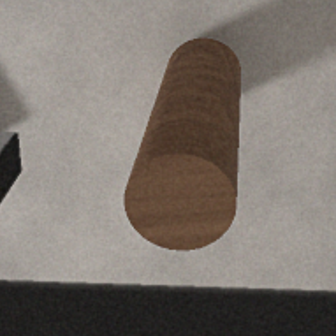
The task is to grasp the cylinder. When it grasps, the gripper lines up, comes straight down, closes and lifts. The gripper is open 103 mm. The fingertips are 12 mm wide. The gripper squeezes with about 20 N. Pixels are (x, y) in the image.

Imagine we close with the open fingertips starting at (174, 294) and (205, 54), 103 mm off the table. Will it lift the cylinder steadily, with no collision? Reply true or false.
true
